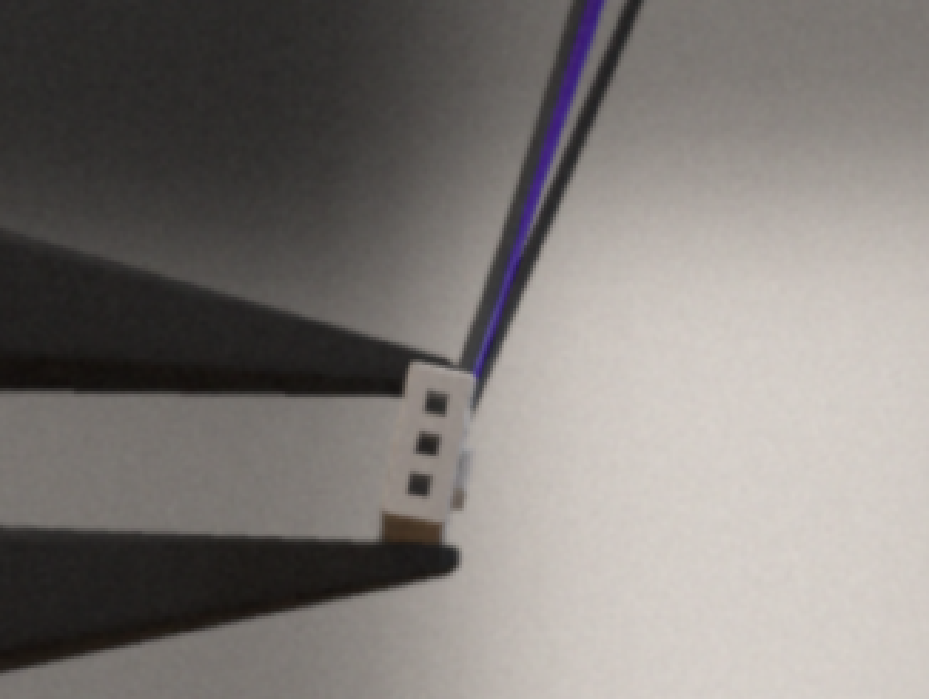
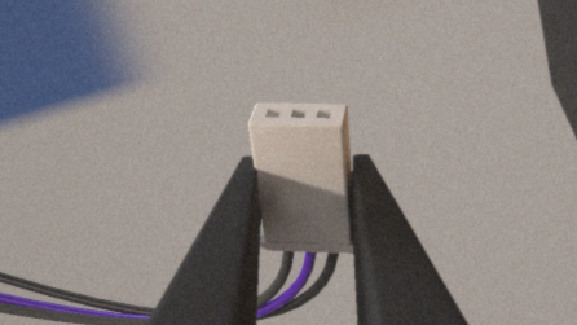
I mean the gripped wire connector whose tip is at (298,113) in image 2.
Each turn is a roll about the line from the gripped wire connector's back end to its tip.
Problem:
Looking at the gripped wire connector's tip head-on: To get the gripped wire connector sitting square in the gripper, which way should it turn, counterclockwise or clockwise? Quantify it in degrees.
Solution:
9° counterclockwise
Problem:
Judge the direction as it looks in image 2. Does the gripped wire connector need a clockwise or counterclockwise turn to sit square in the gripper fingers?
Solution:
Counterclockwise
